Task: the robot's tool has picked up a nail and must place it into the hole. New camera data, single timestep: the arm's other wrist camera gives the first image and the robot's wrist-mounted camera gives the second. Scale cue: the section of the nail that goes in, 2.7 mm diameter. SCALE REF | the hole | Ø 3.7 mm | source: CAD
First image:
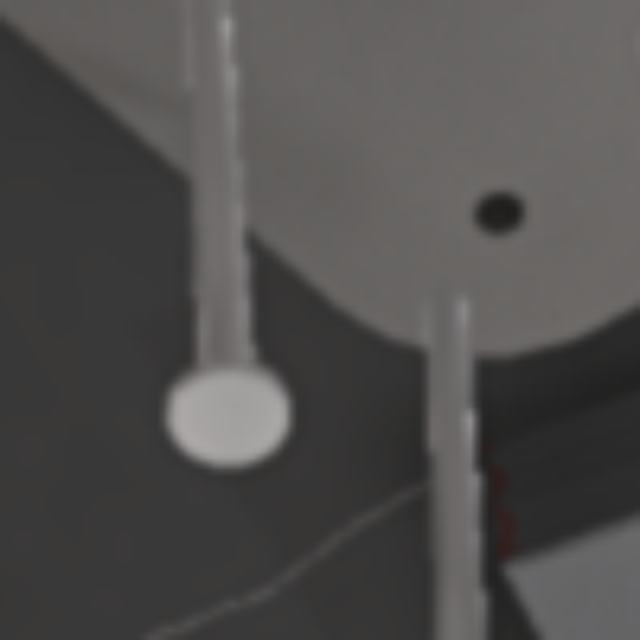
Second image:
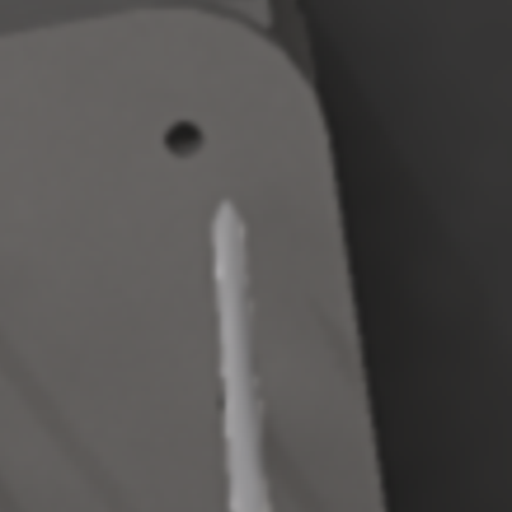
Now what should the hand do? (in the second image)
Swing the nail's rear end 7.4° to the near side, pivoting on its tip. Shift the nail 4 mm left and 3 mm to the near side. Then push it straight in.
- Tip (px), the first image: (444, 277)
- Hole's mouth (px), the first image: (499, 213)
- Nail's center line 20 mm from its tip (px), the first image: (451, 441)
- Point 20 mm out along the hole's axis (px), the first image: (534, 391)
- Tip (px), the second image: (226, 201)
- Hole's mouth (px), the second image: (184, 139)
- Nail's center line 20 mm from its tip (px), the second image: (236, 329)
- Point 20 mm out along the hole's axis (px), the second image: (188, 232)
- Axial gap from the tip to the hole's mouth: 8 mm
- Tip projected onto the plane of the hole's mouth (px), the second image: (223, 166)
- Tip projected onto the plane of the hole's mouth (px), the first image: (434, 211)

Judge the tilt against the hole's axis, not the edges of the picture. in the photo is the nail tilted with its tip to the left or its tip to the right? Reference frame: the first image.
right

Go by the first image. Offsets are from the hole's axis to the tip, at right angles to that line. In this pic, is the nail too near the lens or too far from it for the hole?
Too near

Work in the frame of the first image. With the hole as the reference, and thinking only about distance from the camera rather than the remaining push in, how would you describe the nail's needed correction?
Further from the camera
